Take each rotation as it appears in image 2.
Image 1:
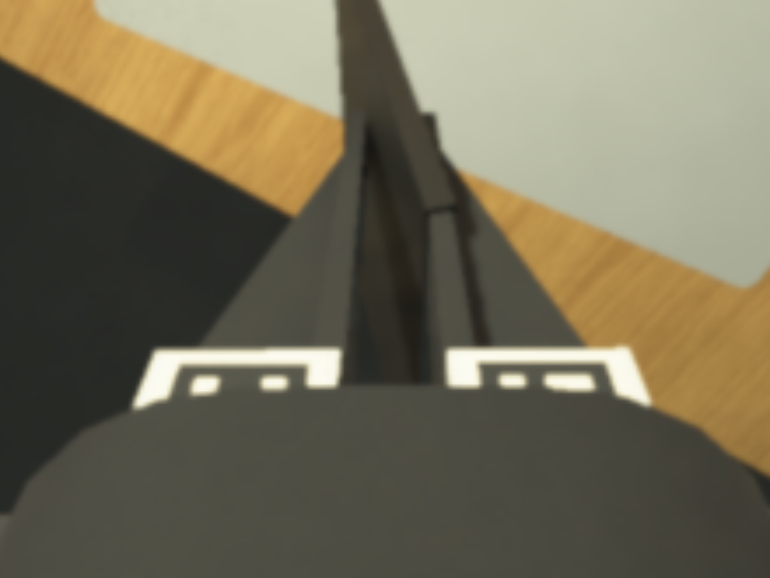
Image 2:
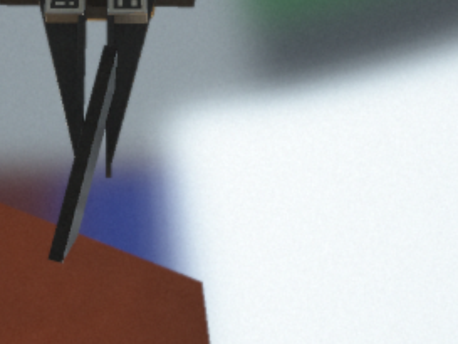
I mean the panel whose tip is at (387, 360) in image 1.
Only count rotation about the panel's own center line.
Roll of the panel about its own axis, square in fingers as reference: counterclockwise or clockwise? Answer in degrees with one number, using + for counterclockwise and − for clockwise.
-14

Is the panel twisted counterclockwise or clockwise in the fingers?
Clockwise
